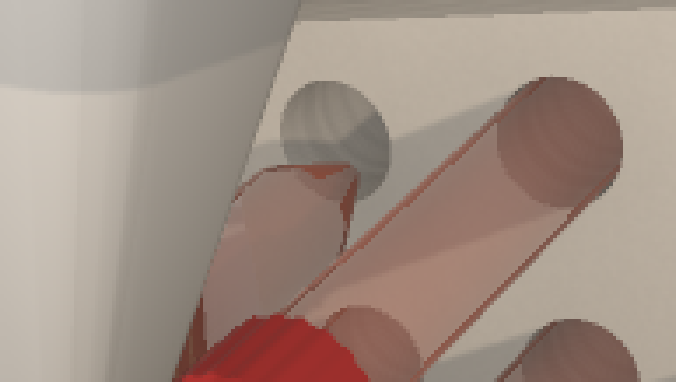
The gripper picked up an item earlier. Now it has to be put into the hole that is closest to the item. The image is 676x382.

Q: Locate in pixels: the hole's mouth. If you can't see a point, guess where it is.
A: (334, 142)

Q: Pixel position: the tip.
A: (346, 176)

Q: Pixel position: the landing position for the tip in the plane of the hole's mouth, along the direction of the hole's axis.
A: (353, 170)
